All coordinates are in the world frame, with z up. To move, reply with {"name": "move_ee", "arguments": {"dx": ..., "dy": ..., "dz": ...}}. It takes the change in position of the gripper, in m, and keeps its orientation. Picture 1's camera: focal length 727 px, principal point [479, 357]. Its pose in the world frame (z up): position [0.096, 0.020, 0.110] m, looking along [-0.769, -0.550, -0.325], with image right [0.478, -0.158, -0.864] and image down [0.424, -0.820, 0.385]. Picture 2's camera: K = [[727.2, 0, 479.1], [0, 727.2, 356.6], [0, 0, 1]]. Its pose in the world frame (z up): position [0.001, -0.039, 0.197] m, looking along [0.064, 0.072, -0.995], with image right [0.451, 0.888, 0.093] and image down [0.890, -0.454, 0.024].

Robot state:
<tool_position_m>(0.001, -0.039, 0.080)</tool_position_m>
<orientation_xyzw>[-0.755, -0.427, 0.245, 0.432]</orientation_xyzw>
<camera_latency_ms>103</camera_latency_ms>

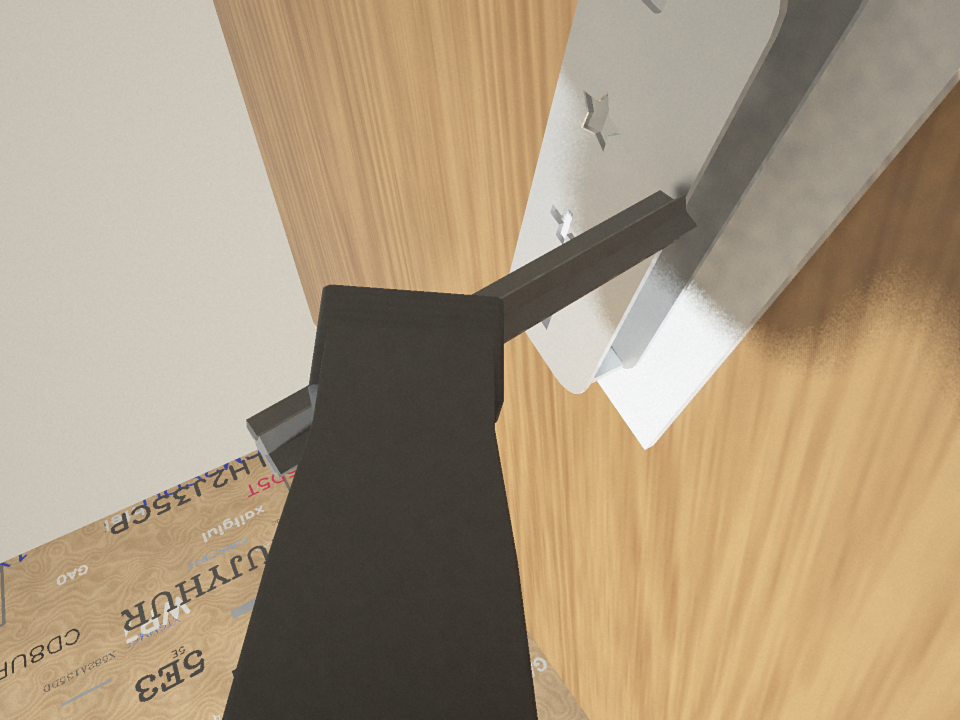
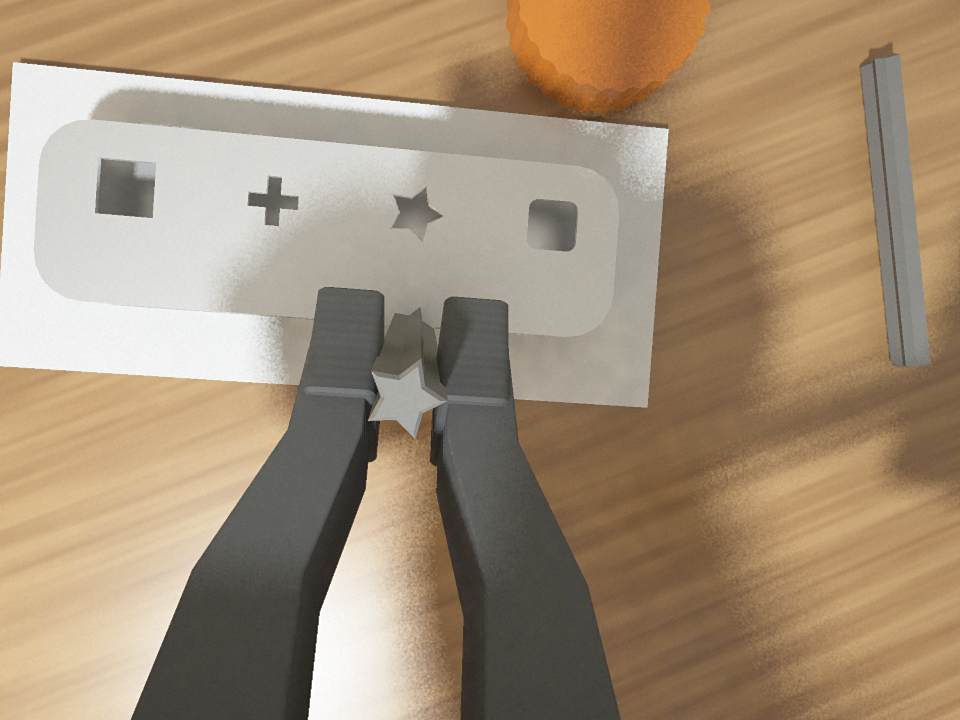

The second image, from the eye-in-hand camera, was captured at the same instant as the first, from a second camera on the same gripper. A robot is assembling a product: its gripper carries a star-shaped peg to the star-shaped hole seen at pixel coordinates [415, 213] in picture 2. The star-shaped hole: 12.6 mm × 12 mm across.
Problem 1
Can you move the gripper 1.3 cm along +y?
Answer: {"name": "move_ee", "arguments": {"dx": 0.000, "dy": 0.013, "dz": 0.000}}
